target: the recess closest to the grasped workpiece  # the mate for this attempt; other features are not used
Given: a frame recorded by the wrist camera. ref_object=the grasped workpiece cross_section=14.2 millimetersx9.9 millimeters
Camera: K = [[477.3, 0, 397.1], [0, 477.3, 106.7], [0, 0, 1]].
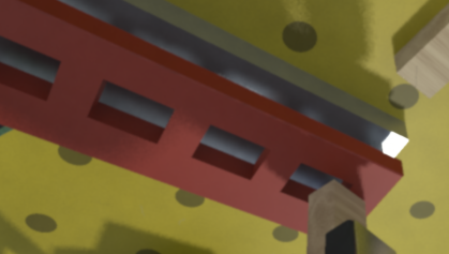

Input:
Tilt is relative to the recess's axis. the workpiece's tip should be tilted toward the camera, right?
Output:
no
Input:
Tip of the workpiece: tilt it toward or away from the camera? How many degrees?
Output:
Away, 4°
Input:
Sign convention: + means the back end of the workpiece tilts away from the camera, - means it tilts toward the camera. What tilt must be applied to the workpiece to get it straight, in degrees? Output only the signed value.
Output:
-4
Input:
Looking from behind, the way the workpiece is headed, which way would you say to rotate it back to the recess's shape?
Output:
Counterclockwise.
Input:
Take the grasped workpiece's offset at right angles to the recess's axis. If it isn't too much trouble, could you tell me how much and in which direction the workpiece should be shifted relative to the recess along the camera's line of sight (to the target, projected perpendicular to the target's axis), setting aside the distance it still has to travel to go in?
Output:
3.4 mm toward the camera
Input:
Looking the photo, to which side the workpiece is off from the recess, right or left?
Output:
Right
